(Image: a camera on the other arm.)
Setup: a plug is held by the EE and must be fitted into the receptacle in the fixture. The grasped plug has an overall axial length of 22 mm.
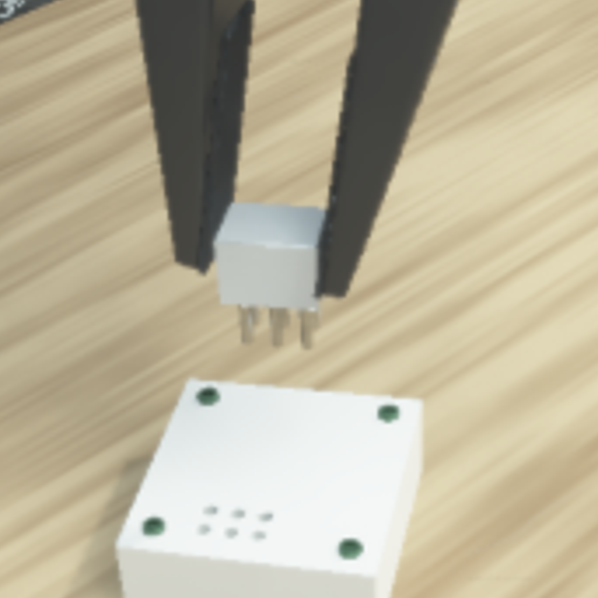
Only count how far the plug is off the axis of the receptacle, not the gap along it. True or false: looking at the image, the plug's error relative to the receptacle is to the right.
True

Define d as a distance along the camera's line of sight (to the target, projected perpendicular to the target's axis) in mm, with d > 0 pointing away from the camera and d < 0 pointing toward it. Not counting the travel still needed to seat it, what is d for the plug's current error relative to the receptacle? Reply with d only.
5.1

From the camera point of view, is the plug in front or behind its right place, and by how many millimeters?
Behind, 5.1 mm
